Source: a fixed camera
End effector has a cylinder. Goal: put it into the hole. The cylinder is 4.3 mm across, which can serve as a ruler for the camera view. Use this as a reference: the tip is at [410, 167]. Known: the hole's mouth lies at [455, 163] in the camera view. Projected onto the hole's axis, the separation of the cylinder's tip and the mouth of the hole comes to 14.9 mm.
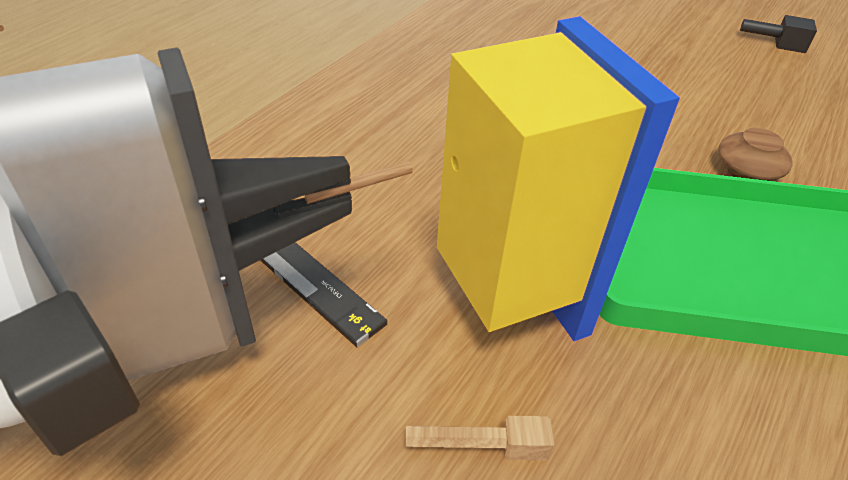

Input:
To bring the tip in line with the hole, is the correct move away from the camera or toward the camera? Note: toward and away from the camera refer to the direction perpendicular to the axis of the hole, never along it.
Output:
toward

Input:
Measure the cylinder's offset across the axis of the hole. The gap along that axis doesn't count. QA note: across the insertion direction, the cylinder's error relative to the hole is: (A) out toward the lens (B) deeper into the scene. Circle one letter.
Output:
B

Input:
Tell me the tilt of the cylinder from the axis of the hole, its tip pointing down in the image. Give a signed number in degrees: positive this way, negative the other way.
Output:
-2

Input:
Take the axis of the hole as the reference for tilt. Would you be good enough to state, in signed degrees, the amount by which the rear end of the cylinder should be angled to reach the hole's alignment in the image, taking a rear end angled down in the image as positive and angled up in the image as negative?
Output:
-2°
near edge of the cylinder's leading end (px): [411, 166]
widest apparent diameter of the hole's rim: 15 px
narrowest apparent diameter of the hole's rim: 6 px
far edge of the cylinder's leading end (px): [408, 167]
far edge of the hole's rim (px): [452, 164]
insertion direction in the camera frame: [0.92, -0.26, 0.31]
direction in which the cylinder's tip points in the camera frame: [0.91, -0.30, 0.27]
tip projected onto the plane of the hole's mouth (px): [448, 157]
